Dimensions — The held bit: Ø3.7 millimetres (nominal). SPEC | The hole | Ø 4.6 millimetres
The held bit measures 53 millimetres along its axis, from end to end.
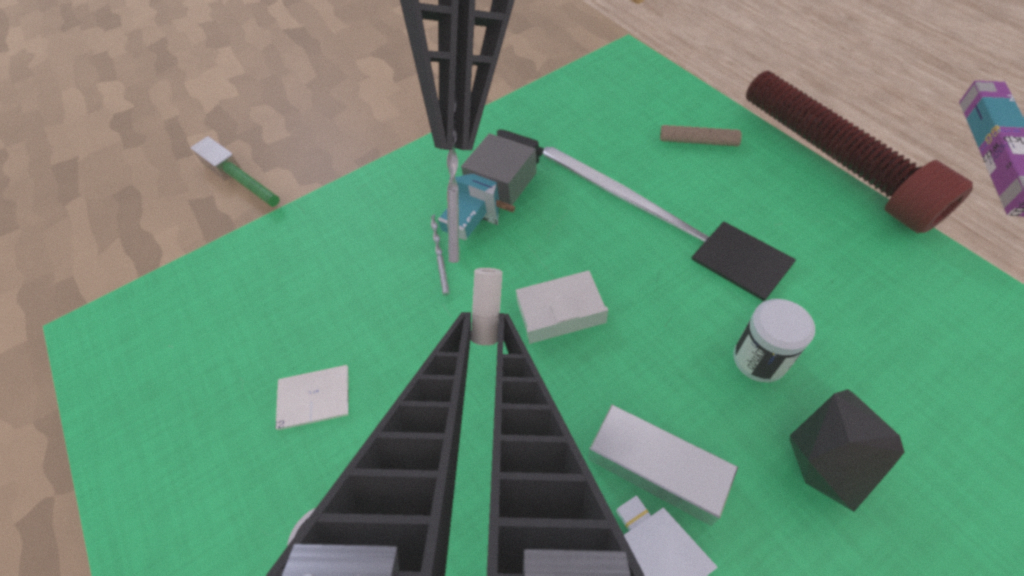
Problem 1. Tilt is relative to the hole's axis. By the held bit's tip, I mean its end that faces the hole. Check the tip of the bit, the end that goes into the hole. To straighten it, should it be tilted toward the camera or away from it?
Toward the camera
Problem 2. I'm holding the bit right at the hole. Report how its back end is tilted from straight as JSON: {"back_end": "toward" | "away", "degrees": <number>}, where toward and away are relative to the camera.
{"back_end": "toward", "degrees": 5}
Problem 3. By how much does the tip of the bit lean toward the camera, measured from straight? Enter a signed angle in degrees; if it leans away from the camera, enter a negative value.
-5°
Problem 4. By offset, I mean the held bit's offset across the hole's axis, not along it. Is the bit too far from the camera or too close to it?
Too far from the camera, by 9.6 mm.
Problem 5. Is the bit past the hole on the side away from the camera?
Yes
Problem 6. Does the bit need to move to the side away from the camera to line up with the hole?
No
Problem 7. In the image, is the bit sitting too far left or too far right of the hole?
Left
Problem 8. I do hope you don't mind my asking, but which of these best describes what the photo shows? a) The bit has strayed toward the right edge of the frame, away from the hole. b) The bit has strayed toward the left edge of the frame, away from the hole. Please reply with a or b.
b
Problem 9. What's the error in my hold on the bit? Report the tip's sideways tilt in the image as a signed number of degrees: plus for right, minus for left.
3°
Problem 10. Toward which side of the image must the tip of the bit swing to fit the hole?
Left
